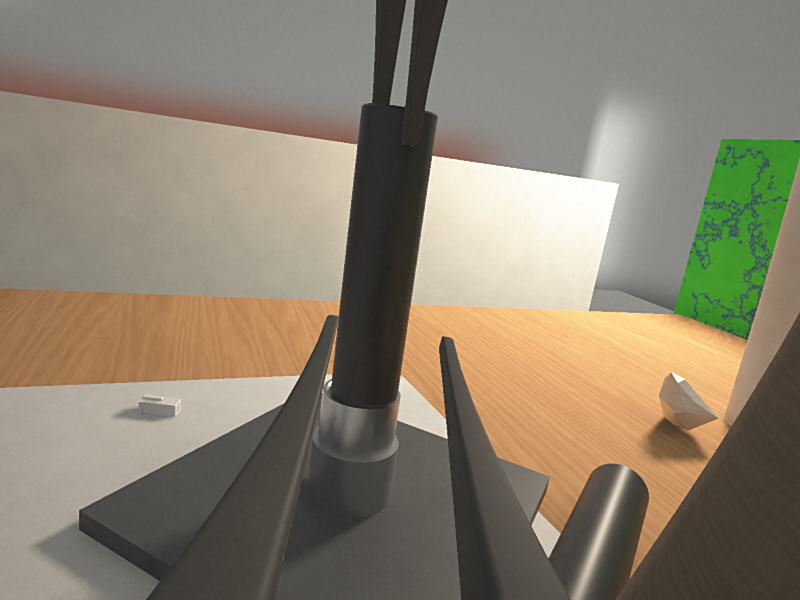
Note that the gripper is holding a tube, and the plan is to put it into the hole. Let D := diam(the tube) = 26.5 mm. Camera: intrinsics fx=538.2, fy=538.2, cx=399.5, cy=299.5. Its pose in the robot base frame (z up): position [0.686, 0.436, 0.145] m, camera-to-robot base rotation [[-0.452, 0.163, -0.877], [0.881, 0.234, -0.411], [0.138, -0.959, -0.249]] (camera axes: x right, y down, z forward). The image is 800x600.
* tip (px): [364, 389]
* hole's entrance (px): [362, 391]
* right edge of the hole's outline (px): [395, 395]
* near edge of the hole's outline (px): [360, 405]
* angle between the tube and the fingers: 0.0 degrees
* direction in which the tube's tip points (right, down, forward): [-0.13, 0.96, 0.25]
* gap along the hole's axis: 2.1 mm
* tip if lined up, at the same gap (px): [362, 386]
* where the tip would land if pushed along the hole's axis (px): [363, 394]
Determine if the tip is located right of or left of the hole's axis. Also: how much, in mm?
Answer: right, 0.9 mm
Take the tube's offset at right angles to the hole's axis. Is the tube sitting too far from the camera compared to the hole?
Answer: No
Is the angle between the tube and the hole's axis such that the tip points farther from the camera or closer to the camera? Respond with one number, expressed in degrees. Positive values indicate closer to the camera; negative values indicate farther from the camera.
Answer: -0.2
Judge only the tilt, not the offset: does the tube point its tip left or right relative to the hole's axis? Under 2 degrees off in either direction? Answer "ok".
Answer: ok
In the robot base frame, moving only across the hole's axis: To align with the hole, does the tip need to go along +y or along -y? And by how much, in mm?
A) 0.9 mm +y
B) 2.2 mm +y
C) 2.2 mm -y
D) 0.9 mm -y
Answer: C
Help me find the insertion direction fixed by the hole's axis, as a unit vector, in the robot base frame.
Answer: [0.00, 0.00, -1.00]
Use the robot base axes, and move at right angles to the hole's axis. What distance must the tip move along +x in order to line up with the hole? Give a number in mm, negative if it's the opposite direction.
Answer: -2.3
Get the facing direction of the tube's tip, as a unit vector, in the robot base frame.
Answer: [-0.01, 0.00, -1.00]
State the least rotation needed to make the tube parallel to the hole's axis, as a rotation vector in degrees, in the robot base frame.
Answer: [0, 0, 0]
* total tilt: 0.4 degrees
